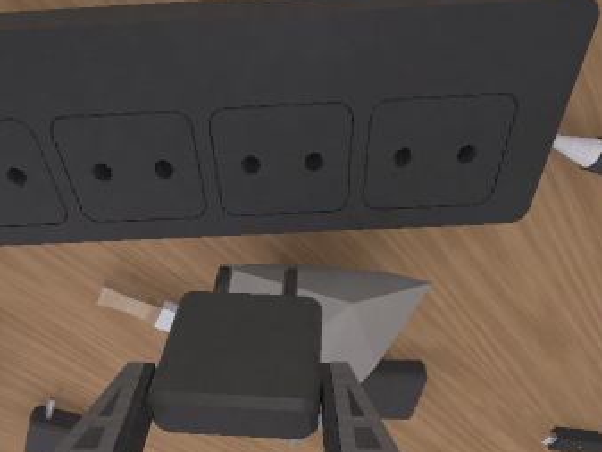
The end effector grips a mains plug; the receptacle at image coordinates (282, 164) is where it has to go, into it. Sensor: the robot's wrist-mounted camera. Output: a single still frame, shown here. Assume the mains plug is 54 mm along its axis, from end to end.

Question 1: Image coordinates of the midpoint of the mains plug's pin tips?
[258, 272]
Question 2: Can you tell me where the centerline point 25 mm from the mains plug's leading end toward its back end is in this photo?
[248, 330]
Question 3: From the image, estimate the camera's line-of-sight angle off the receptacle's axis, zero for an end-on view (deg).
25°
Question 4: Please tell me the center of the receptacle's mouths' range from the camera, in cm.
15.8 cm
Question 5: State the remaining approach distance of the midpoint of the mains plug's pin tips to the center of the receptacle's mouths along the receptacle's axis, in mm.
29.7 mm
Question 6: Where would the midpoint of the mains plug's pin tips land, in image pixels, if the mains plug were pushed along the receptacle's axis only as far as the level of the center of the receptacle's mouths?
[261, 217]
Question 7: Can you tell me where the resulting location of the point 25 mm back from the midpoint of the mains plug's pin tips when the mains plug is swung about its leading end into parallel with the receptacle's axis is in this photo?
[255, 332]
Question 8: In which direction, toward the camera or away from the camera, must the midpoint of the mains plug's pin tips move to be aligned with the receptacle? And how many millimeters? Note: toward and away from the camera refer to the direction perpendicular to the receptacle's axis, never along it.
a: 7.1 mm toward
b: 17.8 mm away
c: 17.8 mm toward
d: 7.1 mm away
c
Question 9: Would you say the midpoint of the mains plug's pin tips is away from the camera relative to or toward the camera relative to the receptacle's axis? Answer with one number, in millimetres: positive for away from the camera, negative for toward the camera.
17.8
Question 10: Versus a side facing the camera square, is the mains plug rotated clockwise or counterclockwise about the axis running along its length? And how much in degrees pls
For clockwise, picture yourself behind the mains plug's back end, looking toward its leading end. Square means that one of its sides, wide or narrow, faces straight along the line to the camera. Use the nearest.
Counterclockwise, 11°
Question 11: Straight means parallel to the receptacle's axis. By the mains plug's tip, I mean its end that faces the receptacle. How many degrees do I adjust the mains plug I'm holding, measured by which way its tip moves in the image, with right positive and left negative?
-4°
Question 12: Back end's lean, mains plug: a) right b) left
b
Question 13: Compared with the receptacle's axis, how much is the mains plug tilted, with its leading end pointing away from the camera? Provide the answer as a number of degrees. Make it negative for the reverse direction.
1
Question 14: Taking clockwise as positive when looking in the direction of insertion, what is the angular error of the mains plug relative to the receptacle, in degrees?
3°
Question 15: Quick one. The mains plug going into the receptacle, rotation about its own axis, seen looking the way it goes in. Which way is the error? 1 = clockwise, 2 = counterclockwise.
1
